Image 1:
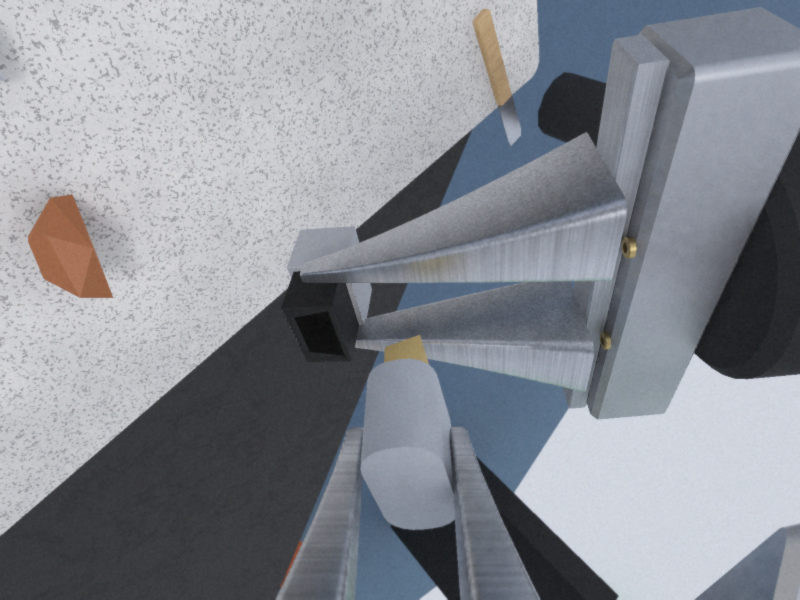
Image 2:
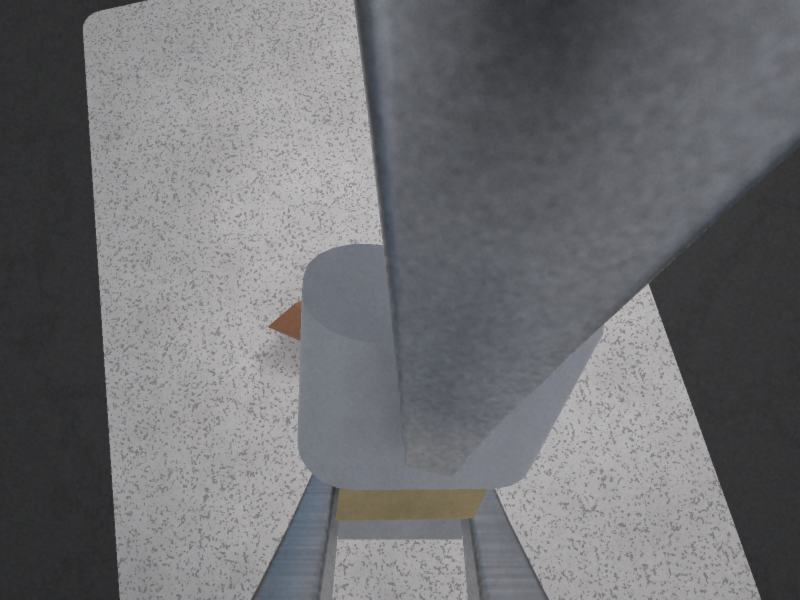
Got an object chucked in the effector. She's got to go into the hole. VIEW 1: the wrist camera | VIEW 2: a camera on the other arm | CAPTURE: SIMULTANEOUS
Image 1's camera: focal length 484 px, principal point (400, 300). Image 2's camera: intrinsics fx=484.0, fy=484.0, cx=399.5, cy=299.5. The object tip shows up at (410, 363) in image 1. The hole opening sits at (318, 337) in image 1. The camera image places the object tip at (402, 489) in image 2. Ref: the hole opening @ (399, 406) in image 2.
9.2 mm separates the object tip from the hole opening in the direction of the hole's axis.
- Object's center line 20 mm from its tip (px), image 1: (411, 431)
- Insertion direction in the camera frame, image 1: [0.09, -0.73, 0.68]
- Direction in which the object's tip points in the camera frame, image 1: [0.01, -0.61, 0.79]
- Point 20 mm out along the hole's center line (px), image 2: (399, 319)
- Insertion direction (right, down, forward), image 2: [0.00, 0.85, 0.53]
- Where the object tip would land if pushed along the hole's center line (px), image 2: (401, 530)
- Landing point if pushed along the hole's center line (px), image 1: (413, 333)
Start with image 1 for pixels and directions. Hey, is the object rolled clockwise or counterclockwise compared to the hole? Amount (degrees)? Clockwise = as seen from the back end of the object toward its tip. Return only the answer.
Counterclockwise, 6°
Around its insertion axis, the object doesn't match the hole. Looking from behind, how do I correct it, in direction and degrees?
Clockwise by 6°
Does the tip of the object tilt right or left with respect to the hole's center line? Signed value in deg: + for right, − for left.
-3
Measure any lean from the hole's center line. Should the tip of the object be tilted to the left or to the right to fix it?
The tip should be tilted to the right.
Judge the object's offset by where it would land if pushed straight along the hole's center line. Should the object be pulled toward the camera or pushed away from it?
pushed
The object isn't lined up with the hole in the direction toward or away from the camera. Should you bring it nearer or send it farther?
Farther
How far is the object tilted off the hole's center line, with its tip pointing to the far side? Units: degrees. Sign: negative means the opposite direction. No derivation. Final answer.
10
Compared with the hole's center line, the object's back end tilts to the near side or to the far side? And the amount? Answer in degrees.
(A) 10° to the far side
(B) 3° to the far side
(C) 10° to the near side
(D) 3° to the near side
C
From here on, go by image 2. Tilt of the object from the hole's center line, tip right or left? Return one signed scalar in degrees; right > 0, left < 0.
-8
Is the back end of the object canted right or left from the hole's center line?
Right
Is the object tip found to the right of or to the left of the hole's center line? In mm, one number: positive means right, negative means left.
0.3
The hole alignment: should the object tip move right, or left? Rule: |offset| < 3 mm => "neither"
neither
